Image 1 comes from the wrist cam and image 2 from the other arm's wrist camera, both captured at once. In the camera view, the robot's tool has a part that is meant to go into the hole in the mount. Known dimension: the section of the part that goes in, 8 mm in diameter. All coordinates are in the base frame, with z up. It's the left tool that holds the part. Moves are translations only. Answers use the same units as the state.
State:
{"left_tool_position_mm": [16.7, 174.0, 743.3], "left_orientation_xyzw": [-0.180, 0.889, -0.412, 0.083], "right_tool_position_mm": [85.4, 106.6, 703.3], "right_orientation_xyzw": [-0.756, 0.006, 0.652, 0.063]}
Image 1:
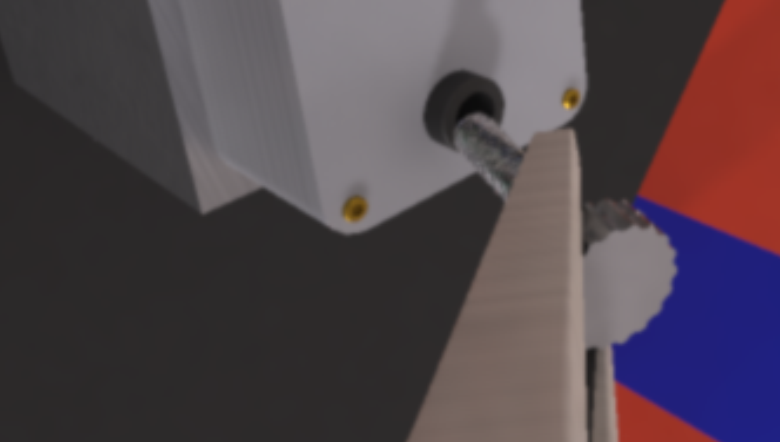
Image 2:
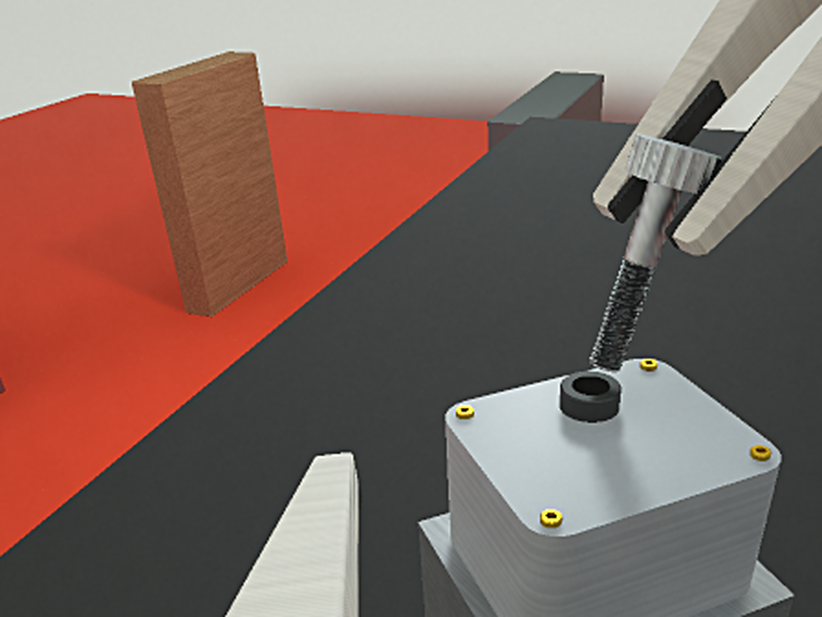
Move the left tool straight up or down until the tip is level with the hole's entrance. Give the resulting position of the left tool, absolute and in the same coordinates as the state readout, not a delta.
[16.7, 174.0, 739.1]
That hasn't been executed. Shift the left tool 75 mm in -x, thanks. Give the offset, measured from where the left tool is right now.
[-75.0, 0.0, 0.0]
